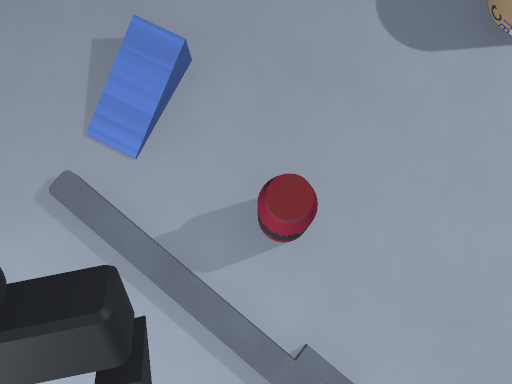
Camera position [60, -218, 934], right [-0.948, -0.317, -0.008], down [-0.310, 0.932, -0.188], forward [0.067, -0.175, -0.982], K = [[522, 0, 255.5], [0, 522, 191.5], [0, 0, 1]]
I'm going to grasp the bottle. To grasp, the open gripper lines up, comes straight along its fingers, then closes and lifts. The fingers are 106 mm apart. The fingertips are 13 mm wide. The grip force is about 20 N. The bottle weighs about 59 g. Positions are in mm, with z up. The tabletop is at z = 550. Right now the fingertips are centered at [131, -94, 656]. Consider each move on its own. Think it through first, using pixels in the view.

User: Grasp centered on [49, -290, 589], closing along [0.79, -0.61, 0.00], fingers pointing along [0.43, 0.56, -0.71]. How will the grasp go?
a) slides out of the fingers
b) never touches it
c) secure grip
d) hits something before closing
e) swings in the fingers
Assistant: Open fingertips: [265, 130] and [356, 258]
Their height above the table: 39 mm
Way in: clear.
The fingers overlap it by 6 mm from their tips.
They meet a corner or a slope.
That's too steep for friction to hold.
Answer: a

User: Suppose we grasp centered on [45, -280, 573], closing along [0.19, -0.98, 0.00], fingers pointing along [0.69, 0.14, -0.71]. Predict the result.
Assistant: Open fingertips: [300, 288] and [317, 139]
Their height above the table: 23 mm
Way in: clear.
The fingers overlap it by 10 mm from their tips.
They meet a corner or a slope.
That's too steep for friction to hold.
Answer: It slips out as the fingers close.

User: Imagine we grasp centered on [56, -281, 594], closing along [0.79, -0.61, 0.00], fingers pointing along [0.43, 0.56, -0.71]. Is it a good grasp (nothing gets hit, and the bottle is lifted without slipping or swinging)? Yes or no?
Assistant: Open fingertips: [251, 137] and [343, 268]
Their height above the table: 44 mm
Way in: clear.
The fingers overlap it by 20 mm from their tips.
Width at the pads: 36 mm
Once gripped, the pads press on it about 10° from head-on.
Weight: about 59 g
Center of mass: [286, 208]
The pads can hold that.
Answer: Yes

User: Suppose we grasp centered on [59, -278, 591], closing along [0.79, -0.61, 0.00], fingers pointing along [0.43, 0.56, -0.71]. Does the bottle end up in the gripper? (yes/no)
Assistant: Open fingertips: [246, 141] and [337, 271]
Their height above the table: 41 mm
Way in: clear.
The fingers overlap it by 25 mm from their tips.
Width at the pads: 37 mm
Once gripped, the pads press on it head-on.
Weight: about 59 g
Center of mass: [286, 208]
The pads can hold that.
Answer: yes
